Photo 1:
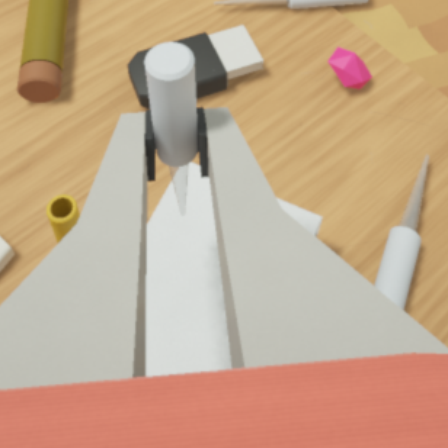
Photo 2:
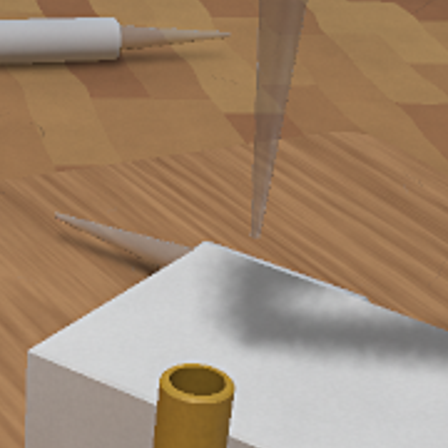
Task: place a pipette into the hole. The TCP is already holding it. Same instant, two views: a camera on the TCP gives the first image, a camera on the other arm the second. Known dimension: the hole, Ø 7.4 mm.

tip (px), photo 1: [182, 214]
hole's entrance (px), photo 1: [61, 207]
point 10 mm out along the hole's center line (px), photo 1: [56, 193]
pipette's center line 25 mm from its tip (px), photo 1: [179, 173]
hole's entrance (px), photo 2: [197, 381]
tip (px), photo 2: [255, 236]
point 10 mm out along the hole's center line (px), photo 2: [206, 310]
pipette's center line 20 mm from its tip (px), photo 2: [271, 100]
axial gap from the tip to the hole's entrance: 3 mm
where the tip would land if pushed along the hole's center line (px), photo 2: [252, 256]
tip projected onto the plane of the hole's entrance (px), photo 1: [183, 218]

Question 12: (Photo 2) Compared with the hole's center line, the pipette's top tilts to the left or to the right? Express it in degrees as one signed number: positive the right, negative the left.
-1

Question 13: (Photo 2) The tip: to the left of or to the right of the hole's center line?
right

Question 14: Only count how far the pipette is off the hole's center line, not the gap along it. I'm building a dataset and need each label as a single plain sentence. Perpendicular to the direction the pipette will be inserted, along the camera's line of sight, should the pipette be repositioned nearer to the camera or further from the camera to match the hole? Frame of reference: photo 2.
It should be repositioned nearer to the camera.

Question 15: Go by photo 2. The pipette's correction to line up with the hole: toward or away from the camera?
Toward

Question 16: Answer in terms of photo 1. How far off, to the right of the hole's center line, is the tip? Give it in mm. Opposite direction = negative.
37

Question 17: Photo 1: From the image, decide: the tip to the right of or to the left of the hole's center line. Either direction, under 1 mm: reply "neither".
right
